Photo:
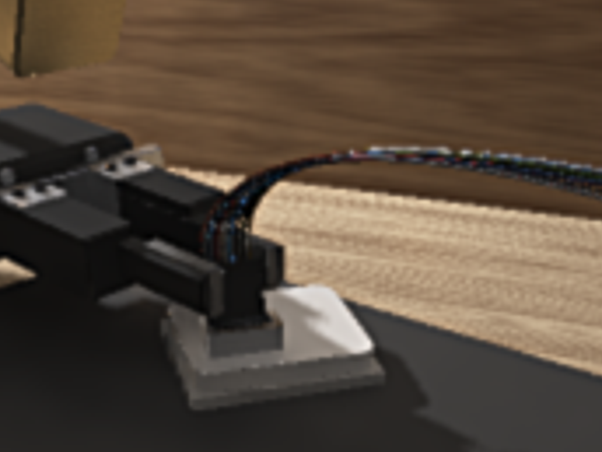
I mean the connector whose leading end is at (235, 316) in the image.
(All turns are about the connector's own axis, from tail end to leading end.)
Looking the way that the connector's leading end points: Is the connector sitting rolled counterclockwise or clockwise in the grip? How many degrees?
clockwise, 32°
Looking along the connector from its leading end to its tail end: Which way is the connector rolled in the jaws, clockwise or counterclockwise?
counterclockwise
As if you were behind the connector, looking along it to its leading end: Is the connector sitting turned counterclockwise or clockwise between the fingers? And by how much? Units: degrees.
clockwise, 32°
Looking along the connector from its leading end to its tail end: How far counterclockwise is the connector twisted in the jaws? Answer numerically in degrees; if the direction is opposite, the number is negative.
32
